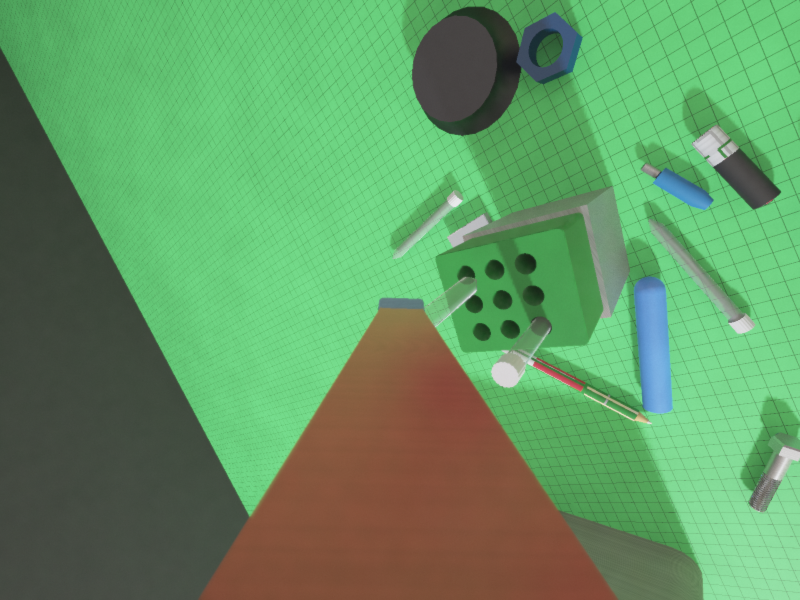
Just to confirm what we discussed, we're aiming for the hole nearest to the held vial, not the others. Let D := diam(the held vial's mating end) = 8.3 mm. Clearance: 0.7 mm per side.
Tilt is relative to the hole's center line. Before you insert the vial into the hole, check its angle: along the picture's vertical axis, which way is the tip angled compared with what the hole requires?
Up

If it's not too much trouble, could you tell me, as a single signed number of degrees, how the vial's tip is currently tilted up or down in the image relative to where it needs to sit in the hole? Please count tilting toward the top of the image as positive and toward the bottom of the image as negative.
+2°

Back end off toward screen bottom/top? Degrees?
Toward screen bottom, 2°

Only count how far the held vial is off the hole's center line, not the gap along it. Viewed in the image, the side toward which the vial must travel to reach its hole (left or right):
Right

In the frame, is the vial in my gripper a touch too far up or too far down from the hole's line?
down

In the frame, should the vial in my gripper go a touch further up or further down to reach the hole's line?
up
